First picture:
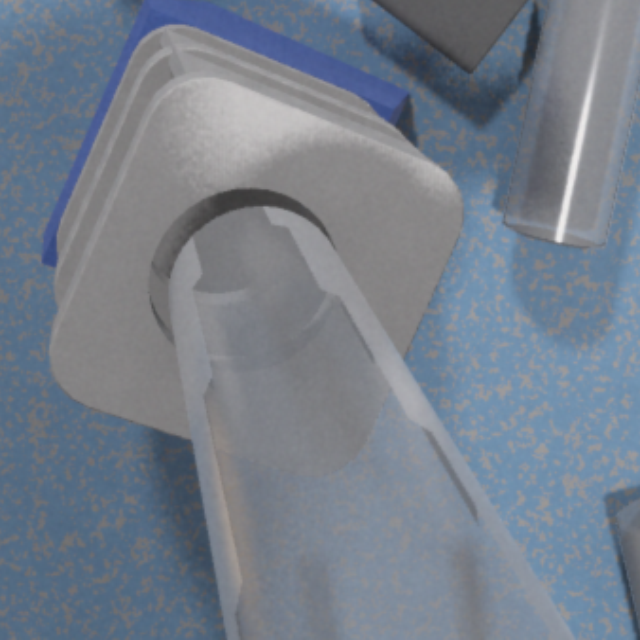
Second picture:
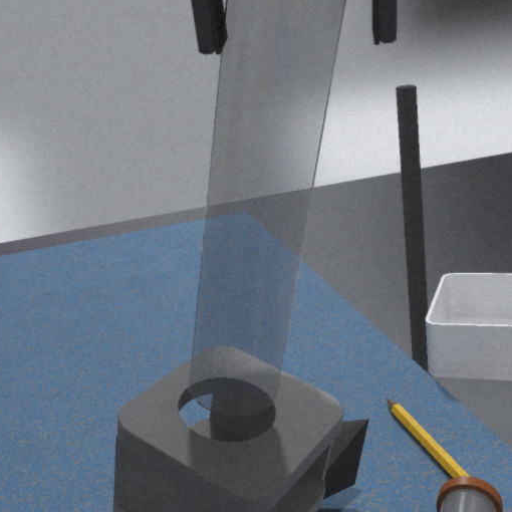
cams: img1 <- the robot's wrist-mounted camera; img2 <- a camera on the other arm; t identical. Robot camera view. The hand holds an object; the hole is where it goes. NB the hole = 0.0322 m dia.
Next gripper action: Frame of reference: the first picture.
It's lined up and straight, so push it straight in.
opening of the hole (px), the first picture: [245, 280]
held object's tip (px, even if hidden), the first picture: [256, 289]
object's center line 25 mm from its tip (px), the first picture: [277, 344]
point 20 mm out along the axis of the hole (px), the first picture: [260, 321]
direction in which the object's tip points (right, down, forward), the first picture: [-0.22, -0.16, 0.96]
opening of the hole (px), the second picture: [227, 407]
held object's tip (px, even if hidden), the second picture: [233, 389]
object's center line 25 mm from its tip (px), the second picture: [241, 325]
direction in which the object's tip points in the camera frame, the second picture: [-0.15, 0.86, 0.49]
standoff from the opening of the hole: 7.1 mm
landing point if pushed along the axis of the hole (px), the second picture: [230, 406]
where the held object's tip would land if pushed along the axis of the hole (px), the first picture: [250, 276]
